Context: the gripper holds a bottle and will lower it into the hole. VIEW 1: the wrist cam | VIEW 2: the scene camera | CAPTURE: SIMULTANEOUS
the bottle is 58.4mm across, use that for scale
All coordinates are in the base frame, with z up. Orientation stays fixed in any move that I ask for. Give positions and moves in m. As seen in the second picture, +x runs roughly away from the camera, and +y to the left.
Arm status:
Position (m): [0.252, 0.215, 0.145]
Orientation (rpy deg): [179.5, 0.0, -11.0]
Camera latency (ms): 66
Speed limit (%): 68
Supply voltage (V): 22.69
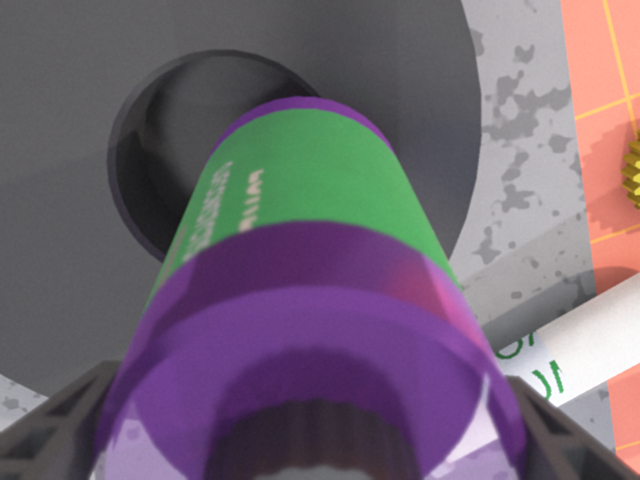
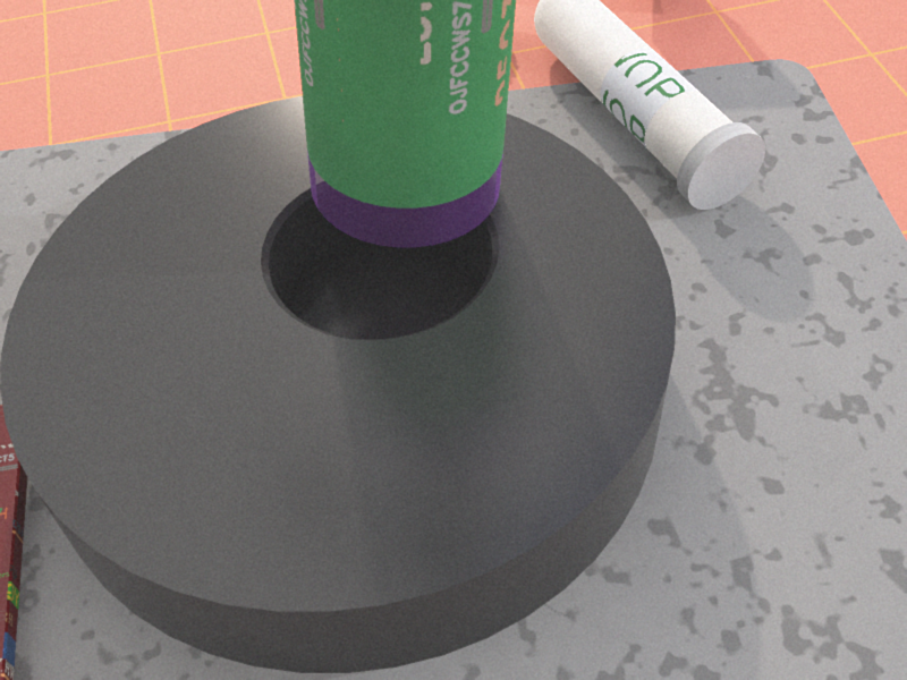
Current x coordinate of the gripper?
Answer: 0.252 m
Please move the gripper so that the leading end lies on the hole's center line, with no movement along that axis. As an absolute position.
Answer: [0.231, 0.223, 0.145]
